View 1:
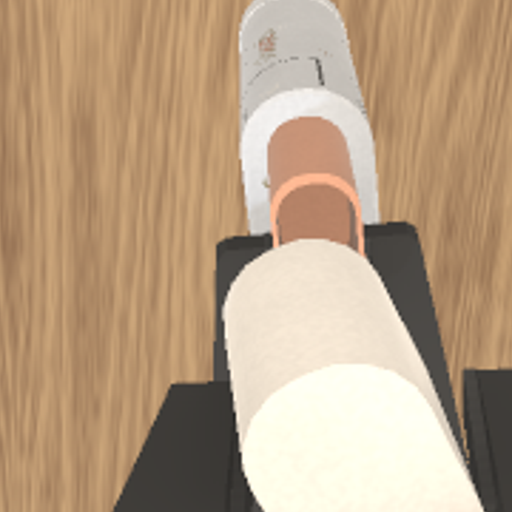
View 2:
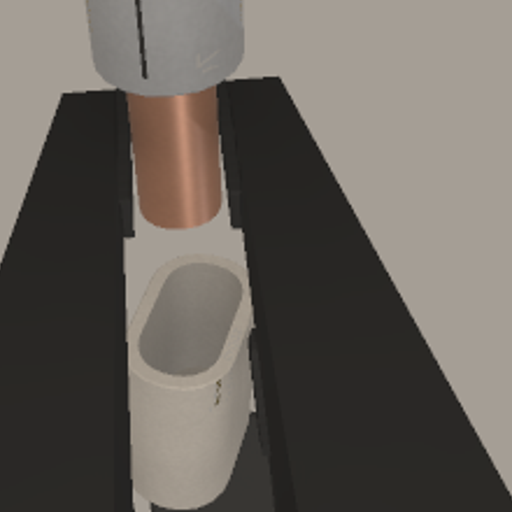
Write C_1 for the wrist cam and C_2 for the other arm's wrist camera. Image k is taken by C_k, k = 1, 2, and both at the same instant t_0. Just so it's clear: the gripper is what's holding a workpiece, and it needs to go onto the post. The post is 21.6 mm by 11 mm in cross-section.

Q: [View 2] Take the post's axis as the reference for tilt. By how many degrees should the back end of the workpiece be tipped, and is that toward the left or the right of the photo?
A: 4°, toward the right.
